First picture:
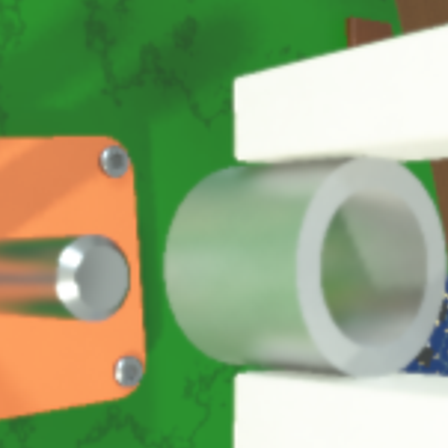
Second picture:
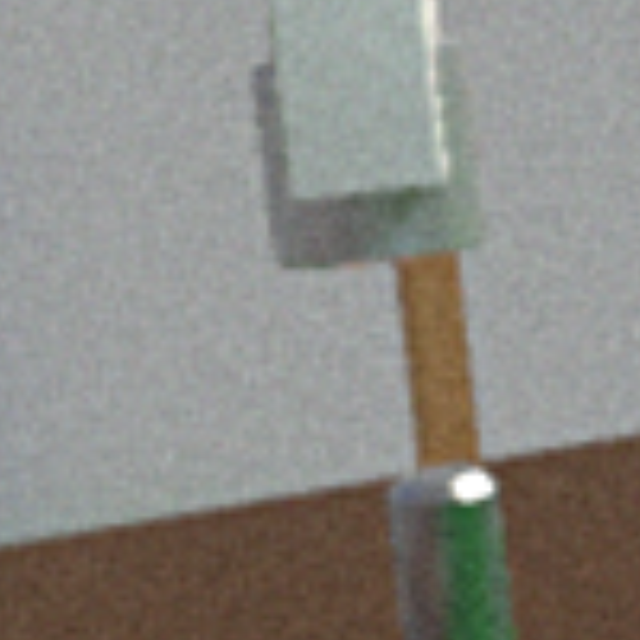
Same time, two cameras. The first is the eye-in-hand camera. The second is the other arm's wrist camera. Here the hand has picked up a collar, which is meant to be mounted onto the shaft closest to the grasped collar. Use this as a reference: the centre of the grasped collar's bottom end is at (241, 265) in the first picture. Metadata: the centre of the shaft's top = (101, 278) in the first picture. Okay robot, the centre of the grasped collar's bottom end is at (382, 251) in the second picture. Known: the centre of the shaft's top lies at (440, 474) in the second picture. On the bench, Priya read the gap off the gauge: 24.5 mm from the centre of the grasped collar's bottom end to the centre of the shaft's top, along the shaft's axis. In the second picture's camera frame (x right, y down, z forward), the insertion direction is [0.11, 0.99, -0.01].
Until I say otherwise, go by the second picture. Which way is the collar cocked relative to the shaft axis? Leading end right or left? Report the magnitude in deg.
0 degrees
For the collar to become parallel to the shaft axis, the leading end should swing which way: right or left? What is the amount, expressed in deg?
0 degrees
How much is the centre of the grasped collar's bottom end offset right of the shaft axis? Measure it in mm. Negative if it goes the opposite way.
-3
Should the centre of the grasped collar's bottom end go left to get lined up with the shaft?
no
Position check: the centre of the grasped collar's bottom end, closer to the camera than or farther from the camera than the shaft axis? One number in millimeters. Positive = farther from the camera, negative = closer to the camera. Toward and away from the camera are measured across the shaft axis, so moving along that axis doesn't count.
-1
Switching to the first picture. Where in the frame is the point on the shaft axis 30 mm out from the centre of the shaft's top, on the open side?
(250, 280)
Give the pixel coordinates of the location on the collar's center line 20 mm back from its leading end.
(366, 267)
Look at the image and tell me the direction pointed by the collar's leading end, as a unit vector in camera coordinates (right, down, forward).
[-0.58, -0.01, 0.82]
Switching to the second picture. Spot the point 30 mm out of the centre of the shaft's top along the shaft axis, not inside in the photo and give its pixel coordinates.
(408, 194)
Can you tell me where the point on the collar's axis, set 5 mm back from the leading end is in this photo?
(376, 204)
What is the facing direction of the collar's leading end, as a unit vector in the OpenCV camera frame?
[0.12, 0.99, -0.02]
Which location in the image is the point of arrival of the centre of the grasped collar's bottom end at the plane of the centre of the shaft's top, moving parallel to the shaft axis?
(408, 481)
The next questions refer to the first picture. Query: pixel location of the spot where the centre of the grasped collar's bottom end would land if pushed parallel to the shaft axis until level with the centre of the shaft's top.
(122, 265)
